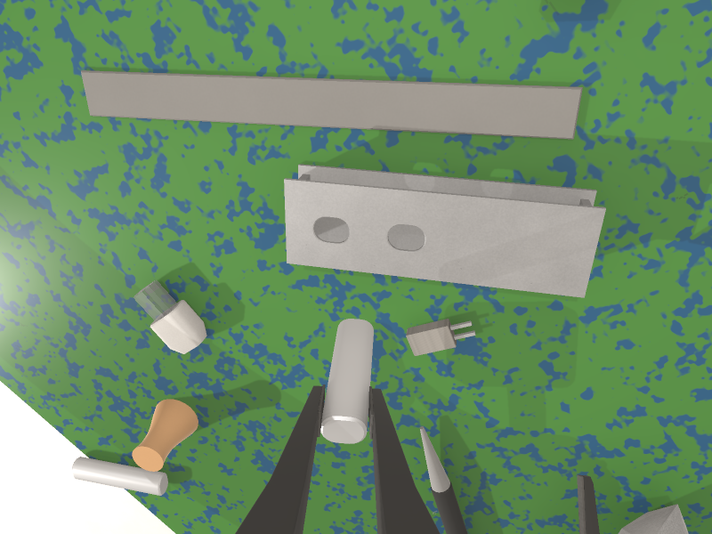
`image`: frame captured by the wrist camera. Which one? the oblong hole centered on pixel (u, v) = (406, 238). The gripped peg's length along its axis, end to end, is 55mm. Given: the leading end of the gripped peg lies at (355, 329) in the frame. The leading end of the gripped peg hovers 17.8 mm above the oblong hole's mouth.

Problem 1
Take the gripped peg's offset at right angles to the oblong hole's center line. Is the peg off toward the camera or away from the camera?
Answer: away from the camera

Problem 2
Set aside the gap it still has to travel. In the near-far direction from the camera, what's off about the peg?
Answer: It's too far from the camera.

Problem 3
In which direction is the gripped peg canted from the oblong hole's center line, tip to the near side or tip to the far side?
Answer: far side

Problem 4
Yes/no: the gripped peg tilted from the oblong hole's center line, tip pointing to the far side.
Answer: yes

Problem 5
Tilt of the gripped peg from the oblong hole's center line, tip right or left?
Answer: left

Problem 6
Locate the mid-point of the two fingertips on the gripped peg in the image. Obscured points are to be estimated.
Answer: (346, 396)

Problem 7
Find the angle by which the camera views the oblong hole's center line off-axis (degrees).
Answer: 25

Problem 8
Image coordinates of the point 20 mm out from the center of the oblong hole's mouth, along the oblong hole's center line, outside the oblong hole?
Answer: (399, 262)

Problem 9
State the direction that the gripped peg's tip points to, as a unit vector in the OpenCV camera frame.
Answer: [0.06, -0.44, 0.90]

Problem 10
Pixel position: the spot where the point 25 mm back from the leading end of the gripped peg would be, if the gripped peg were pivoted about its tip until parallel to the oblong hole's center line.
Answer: (341, 369)

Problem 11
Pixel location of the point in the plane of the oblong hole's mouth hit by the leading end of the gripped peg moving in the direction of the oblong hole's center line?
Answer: (364, 305)

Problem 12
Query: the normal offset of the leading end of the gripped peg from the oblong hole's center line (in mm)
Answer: 34.5
